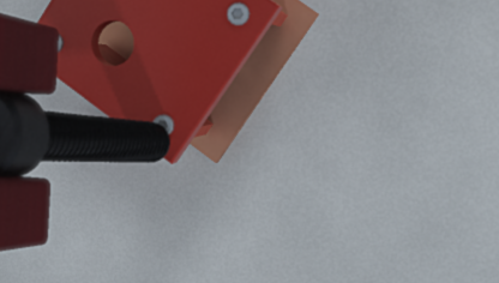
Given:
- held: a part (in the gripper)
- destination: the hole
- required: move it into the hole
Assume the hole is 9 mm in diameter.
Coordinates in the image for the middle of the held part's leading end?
[152, 142]
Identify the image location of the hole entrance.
[112, 43]
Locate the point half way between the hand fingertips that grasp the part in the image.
[31, 135]
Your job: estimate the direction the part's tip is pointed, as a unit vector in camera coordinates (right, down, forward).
[0.38, 0.01, 0.92]
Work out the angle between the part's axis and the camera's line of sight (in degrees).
25°
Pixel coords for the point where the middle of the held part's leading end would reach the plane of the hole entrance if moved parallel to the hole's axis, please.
[155, 141]
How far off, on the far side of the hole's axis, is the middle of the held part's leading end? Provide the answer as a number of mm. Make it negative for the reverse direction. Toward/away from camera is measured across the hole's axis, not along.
-7.5
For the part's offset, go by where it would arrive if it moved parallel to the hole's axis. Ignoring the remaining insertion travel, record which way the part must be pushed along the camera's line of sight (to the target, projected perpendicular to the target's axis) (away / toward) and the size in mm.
Away, 7.5 mm
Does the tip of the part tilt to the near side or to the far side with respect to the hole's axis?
near side
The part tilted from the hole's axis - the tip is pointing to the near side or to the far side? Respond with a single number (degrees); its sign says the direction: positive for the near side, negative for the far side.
7
